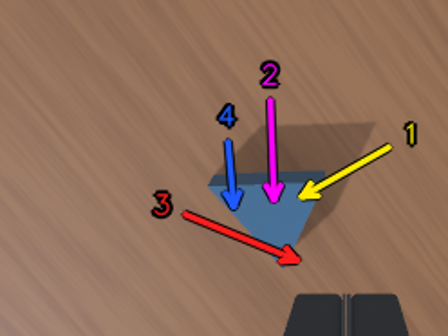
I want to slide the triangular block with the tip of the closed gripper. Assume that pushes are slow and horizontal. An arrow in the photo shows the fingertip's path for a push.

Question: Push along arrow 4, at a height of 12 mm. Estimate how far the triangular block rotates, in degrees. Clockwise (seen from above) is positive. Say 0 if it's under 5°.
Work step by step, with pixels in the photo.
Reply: The push goes from [228, 141] to [233, 206].
In the photo, it goes mostly down.
The center of mass is at [273, 206].
The push's line passes left of the center of mass.
Pushing down, left of the center of mass, turns it counterclockwise.
Answer: -34
